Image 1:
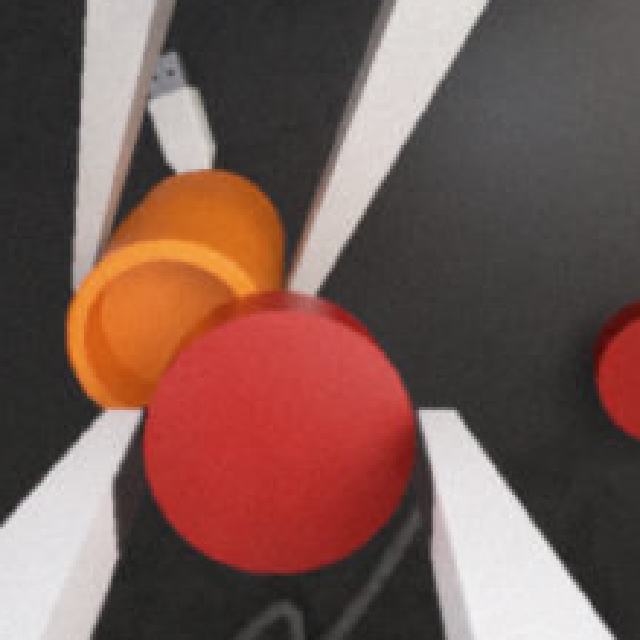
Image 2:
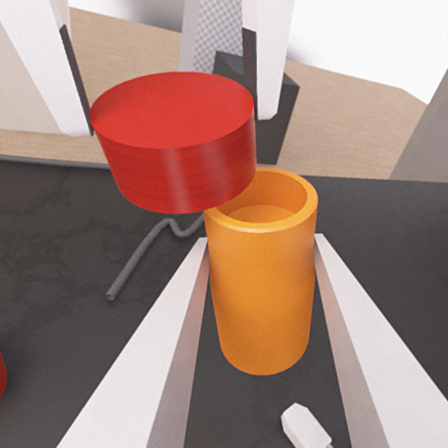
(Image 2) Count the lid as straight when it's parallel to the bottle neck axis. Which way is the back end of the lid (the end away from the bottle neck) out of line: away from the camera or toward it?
Toward it
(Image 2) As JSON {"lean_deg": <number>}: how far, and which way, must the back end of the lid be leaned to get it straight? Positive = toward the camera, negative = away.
{"lean_deg": -8}
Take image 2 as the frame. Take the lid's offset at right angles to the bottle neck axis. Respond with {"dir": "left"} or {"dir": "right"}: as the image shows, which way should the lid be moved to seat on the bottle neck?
{"dir": "right"}
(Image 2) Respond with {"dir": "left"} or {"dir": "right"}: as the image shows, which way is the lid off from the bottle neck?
{"dir": "left"}
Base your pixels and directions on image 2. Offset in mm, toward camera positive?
-5 mm
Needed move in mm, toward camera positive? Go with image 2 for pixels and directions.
5 mm
